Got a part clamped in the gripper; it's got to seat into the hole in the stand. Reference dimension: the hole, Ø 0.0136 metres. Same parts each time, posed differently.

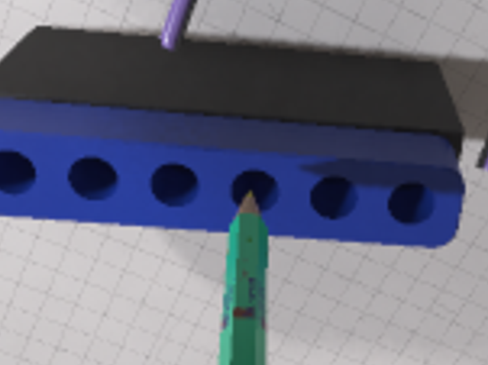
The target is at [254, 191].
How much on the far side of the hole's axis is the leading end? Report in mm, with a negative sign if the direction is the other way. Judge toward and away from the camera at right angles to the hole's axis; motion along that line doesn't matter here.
-7.9

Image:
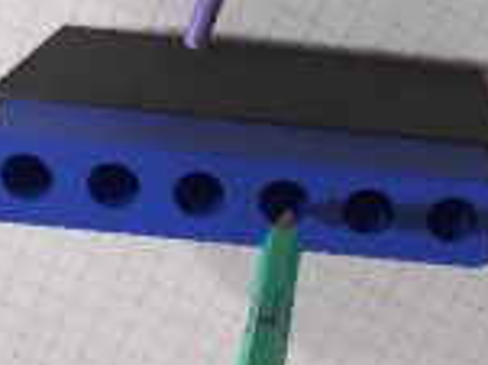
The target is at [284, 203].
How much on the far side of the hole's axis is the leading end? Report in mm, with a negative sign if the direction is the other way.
+1.5

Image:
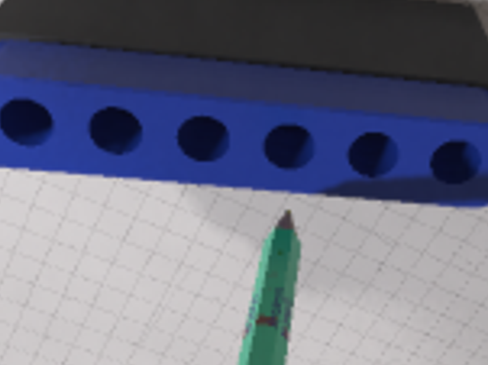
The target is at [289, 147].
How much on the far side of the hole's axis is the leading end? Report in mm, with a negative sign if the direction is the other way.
+14.4

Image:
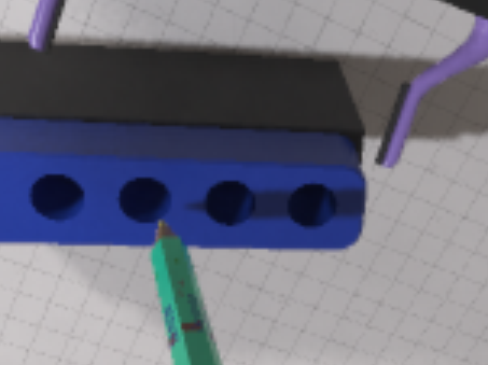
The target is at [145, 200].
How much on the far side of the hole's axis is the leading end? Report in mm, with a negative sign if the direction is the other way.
+1.1

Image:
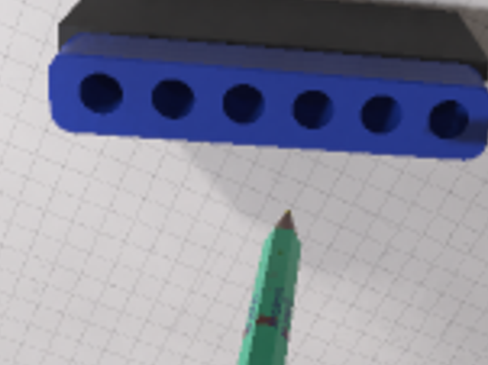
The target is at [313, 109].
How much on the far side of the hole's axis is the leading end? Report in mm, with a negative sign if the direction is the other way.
+4.9
